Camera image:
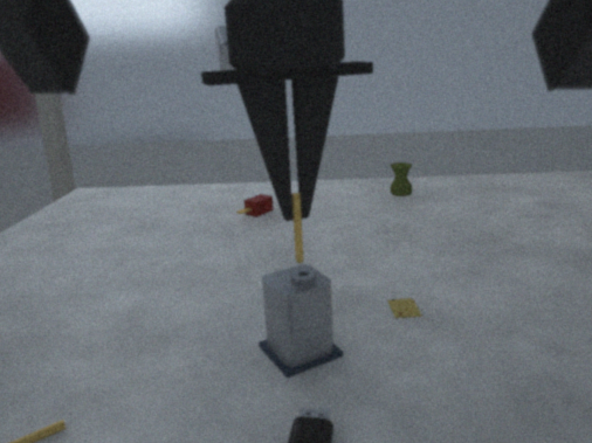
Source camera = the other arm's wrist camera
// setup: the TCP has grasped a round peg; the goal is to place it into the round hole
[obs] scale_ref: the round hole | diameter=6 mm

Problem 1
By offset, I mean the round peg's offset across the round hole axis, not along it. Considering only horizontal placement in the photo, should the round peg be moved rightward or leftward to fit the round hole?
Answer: It should be moved rightward.
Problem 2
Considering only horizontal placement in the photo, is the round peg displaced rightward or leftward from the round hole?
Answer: It's displaced leftward.
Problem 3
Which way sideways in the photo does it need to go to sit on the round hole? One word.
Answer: right
